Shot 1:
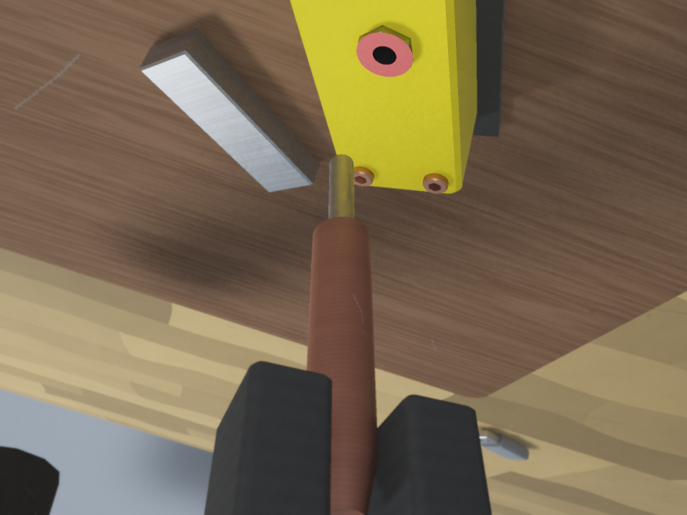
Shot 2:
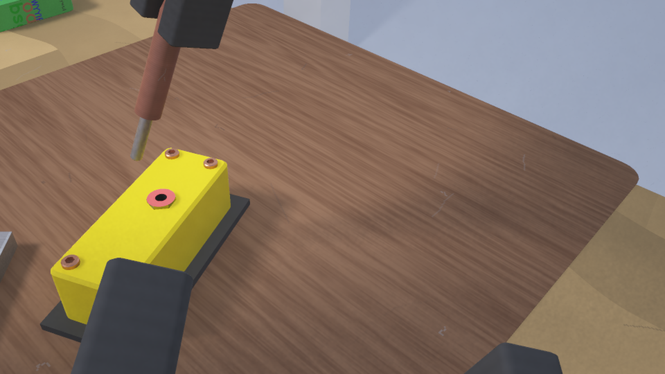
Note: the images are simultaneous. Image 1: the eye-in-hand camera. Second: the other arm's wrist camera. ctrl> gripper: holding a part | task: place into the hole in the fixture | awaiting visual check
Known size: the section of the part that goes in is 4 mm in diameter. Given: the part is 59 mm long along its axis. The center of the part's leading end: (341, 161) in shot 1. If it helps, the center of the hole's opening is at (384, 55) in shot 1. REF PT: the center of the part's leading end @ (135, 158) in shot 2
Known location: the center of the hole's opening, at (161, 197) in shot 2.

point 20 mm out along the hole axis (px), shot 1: (357, 144)
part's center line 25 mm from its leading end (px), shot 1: (341, 272)
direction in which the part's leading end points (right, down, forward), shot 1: [0.00, -0.73, 0.69]
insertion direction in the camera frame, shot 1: [0.25, -0.86, 0.45]
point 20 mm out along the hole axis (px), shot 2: (152, 152)
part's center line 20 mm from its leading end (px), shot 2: (149, 107)
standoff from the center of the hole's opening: 2.00 cm
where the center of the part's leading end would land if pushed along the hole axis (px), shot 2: (145, 203)
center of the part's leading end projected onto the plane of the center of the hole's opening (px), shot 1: (369, 74)
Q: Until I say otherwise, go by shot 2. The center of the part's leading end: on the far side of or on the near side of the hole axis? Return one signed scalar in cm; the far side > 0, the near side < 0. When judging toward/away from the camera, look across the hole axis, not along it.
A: -0.16
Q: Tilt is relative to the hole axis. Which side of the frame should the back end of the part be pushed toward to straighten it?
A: Left
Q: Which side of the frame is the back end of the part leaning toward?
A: Right
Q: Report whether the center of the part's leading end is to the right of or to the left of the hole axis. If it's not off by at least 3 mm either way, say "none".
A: left
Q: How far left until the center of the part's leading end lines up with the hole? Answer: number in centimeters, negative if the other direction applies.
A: -0.57
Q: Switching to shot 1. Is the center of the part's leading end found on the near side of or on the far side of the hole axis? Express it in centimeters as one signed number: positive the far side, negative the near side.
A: 0.57
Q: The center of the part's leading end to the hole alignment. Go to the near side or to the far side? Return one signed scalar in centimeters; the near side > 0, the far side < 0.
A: 0.57
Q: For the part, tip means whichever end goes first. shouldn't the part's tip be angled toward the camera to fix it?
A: yes
